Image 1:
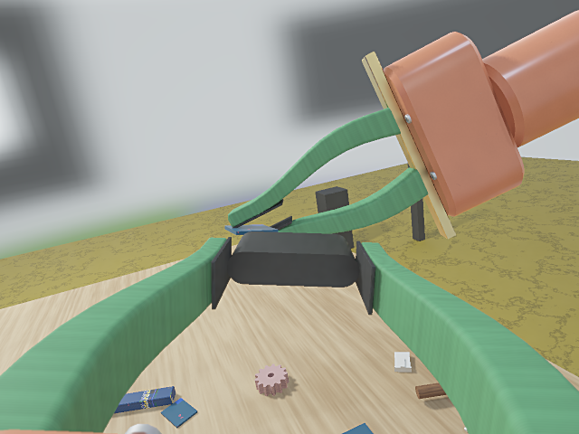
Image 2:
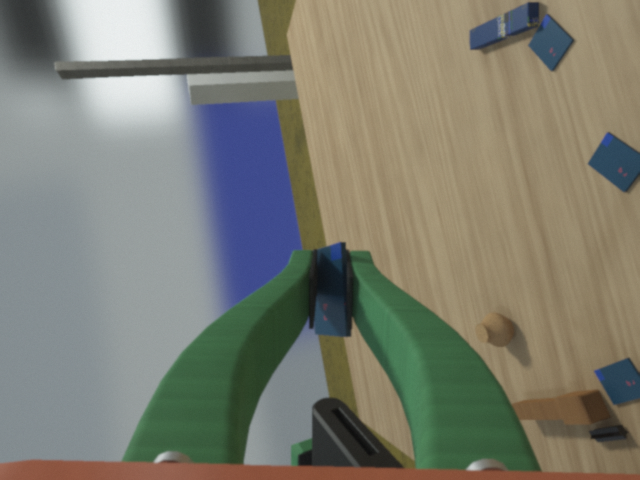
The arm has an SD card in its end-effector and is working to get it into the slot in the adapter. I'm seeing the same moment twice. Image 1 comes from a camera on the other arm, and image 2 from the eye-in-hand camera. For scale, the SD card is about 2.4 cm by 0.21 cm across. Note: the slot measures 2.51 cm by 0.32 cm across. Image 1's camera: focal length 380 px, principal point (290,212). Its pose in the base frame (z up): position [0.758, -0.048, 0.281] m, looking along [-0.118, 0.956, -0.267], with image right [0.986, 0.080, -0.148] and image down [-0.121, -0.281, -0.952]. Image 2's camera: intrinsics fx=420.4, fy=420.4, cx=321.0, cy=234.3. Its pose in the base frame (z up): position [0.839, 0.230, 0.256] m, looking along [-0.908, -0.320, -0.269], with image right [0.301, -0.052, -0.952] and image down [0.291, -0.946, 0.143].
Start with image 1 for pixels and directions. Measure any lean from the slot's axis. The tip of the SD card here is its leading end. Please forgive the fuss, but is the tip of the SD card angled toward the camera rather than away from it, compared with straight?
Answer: Yes
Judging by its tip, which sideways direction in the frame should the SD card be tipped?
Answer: Left
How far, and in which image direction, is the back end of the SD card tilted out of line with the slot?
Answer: 19° to the left
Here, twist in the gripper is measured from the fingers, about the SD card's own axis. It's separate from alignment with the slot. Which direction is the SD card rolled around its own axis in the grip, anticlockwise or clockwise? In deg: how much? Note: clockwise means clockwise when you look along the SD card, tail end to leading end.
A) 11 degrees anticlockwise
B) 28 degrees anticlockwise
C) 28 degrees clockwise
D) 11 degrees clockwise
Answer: B
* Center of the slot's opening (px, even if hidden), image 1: (284,247)
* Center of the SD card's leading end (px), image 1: (257,232)
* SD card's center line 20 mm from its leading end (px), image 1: (248,228)
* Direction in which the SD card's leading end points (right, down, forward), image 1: [0.35, 0.06, -0.93]
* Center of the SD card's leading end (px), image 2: (332,335)
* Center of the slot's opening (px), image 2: (352,429)
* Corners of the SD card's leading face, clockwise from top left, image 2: (314,334), (319,334), (351,336), (346,337)
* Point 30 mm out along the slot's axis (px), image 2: (354,348)
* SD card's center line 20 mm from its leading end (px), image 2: (329,279)
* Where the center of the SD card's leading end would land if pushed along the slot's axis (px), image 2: (331,404)
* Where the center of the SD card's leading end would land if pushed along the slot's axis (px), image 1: (251,246)
